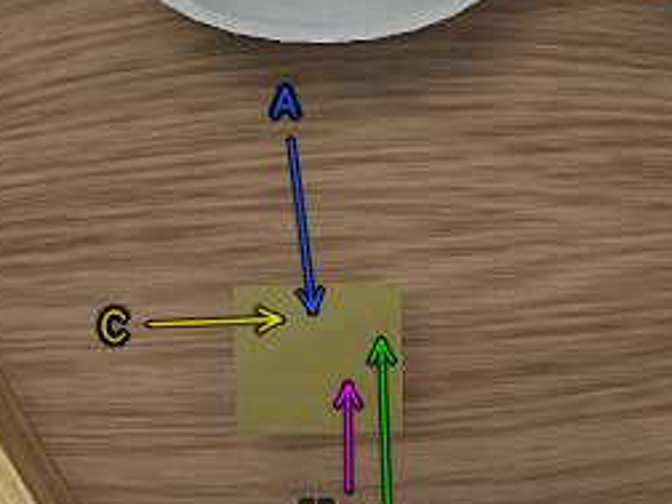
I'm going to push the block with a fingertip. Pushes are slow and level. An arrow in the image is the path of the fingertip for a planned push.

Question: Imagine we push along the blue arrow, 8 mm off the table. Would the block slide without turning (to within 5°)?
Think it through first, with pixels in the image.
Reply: The push goes from (291, 139) to (313, 311).
In the image, it goes mostly down.
The center of mass is at (318, 355).
The push's line passes through the center of mass.
Pushing down, through the center of mass, slides it with almost no turn.
Answer: Yes.
